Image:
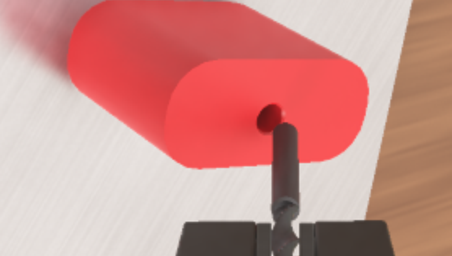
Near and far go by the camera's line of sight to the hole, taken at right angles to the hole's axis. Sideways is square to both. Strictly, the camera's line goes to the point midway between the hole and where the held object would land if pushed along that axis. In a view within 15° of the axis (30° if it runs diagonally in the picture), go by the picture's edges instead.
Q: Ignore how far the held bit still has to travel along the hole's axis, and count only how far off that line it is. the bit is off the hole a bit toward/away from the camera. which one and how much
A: away, 1 mm

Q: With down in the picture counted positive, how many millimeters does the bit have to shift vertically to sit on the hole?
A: -1 mm

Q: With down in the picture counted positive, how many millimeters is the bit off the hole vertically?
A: 1 mm

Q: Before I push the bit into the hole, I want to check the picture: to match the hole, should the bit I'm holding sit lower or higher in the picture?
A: higher

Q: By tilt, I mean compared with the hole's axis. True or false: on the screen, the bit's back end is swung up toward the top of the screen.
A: False

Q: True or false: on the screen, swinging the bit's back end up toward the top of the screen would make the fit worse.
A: False

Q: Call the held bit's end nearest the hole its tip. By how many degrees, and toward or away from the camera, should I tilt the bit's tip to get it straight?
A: 29 degrees, toward the camera.

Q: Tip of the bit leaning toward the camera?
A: No

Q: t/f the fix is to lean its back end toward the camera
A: false
